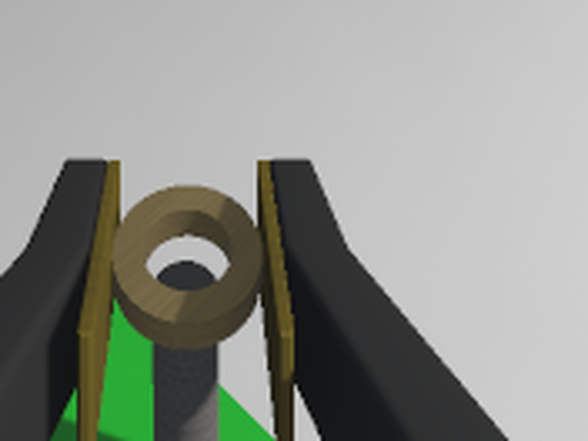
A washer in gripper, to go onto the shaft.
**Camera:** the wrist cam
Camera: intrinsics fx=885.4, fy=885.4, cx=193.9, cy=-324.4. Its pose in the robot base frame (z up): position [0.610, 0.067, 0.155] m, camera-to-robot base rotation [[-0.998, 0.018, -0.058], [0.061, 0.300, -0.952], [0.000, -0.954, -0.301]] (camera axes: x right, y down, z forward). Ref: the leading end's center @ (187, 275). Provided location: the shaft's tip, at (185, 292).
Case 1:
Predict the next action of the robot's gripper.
It's lined up and straight, so push it straight on.

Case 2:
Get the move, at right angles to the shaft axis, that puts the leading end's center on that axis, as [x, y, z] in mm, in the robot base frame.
[0.3, 0.7, 0.0]

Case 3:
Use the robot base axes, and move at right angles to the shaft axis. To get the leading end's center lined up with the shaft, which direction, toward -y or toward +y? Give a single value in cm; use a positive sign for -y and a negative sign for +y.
-0.07

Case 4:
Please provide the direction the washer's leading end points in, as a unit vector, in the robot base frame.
[0.00, 0.00, -1.00]

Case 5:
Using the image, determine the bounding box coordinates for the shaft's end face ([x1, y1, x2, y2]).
[151, 260, 219, 327]

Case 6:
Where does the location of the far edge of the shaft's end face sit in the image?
(185, 260)

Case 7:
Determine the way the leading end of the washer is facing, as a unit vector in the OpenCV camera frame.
[0.00, 0.95, 0.30]

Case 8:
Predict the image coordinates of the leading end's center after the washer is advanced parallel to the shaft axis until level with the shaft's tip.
(187, 287)

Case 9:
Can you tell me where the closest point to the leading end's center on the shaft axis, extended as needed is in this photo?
(185, 281)
